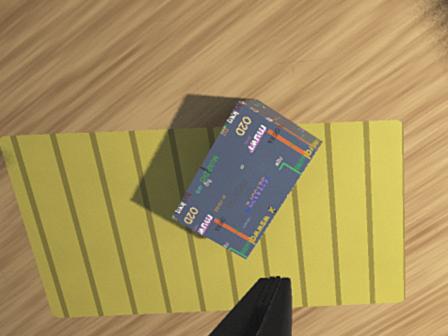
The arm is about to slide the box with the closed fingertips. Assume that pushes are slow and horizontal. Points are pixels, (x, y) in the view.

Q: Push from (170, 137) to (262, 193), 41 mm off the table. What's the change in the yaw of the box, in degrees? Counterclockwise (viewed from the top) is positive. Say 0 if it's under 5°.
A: 0
